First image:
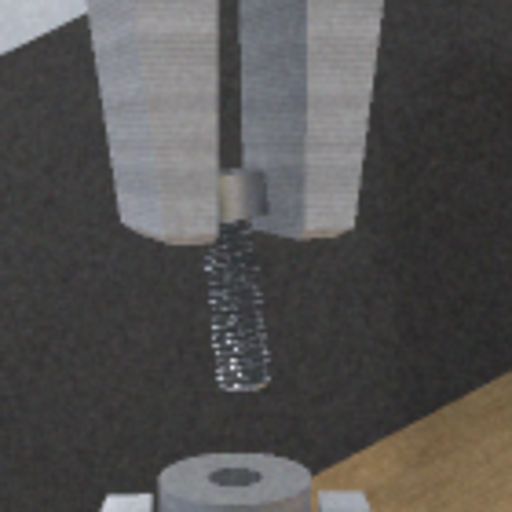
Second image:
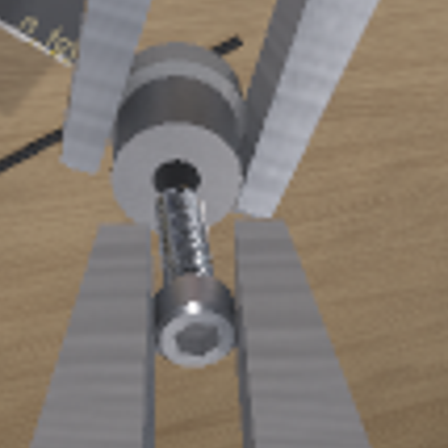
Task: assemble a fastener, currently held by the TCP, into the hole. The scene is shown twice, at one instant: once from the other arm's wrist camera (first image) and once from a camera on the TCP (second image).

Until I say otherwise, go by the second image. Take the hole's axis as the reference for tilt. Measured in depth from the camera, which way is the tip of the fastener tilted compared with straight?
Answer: Toward the camera

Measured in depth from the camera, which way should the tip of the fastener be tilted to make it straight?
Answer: Away from the camera

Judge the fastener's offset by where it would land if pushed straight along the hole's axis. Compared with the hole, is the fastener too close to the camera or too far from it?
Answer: Too close

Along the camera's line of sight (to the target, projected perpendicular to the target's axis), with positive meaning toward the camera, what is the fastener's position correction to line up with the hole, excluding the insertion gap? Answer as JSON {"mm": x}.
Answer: {"mm": -4}

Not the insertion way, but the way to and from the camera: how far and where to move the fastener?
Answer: 4 mm farther from the camera

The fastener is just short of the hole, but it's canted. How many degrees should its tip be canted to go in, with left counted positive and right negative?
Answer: -5°
